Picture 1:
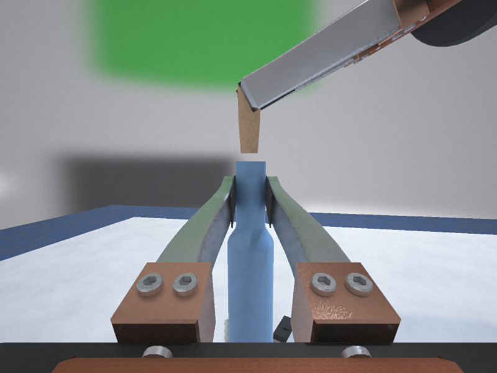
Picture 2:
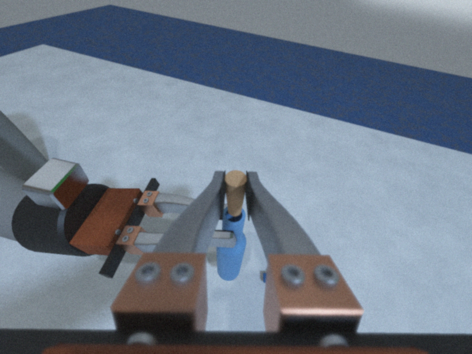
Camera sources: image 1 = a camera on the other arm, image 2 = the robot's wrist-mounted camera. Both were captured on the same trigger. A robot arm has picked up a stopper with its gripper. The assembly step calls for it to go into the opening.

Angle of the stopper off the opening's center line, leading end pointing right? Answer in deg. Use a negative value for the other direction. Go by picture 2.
2
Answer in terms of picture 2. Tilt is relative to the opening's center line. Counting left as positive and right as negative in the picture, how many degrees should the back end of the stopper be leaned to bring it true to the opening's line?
-2°
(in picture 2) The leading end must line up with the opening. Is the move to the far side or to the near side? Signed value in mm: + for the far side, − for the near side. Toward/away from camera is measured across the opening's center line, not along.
-0.9
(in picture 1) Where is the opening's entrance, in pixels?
[250, 161]
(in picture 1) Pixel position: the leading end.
[249, 153]
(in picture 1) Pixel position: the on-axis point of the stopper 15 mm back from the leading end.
[249, 128]
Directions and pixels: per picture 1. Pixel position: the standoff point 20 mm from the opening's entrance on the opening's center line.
[250, 128]
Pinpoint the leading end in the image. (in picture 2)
[234, 210]
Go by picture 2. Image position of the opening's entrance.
[233, 214]
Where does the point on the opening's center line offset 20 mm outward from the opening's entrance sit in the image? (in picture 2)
[235, 200]
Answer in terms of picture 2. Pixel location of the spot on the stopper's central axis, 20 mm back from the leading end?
[235, 195]
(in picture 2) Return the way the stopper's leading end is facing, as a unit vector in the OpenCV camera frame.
[-0.02, 0.65, 0.76]
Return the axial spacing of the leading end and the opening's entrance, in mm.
5.0
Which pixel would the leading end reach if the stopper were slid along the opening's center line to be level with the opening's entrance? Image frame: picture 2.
[234, 213]
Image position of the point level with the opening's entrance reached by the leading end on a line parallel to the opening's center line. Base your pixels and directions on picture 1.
[249, 161]
